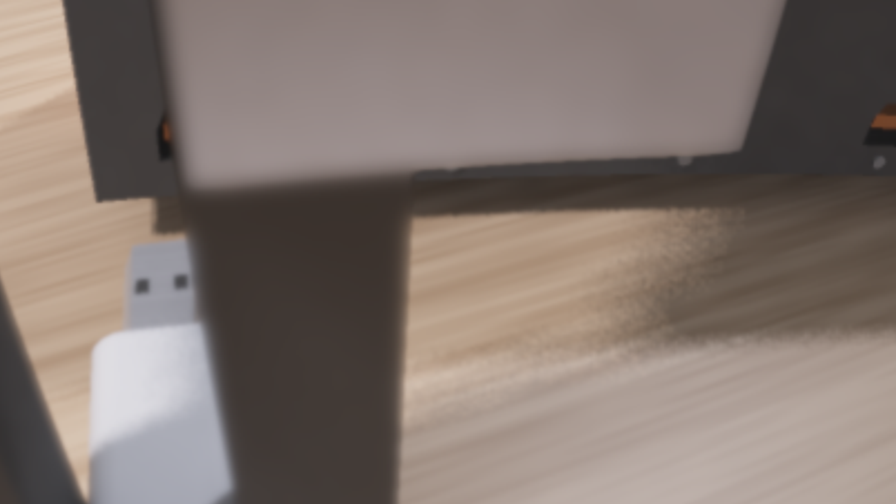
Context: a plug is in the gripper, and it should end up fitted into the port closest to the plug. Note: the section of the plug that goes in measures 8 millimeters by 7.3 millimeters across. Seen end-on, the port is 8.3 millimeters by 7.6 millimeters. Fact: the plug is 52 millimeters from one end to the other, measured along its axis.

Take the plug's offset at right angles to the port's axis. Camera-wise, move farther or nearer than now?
Farther
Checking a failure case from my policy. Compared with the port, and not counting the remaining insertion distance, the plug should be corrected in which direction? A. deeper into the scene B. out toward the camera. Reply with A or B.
A
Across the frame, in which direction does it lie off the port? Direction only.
left
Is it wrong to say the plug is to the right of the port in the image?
Yes
